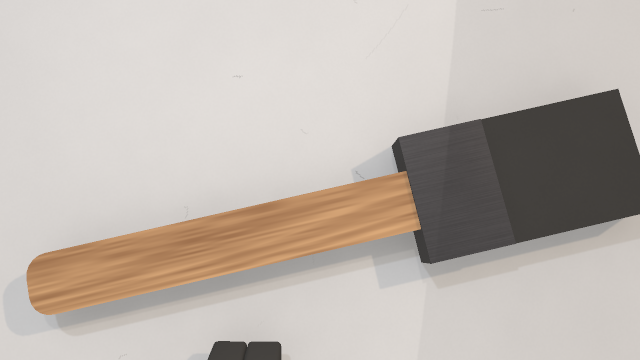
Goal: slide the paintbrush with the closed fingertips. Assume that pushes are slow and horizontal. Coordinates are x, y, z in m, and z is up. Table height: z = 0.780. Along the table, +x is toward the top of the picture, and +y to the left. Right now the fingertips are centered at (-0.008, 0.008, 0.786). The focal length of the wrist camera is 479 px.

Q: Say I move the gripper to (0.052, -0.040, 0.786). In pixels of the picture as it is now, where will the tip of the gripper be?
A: (404, 157)

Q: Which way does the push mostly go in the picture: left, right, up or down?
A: up

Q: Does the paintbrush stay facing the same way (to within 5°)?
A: No.

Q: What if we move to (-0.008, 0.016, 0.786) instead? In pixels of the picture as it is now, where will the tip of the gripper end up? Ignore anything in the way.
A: (222, 356)

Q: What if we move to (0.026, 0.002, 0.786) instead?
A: (270, 241)
